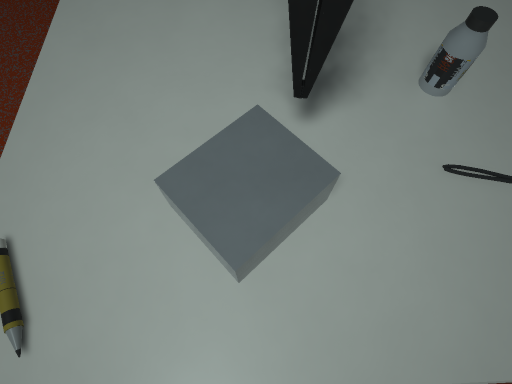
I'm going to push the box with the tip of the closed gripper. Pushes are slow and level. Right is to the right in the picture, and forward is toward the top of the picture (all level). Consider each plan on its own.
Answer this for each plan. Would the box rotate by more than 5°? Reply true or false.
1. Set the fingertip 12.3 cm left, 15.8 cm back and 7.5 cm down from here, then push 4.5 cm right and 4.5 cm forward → false
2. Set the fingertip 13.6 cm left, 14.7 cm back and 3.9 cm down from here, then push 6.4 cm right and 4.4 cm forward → false
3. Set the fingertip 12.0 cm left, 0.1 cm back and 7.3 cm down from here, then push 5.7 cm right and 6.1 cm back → true
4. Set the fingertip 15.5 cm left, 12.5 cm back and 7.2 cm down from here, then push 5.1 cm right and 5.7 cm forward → true
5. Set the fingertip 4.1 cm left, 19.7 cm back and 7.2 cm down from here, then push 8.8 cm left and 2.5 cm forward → true
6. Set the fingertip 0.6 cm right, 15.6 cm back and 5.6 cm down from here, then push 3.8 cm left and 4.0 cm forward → false
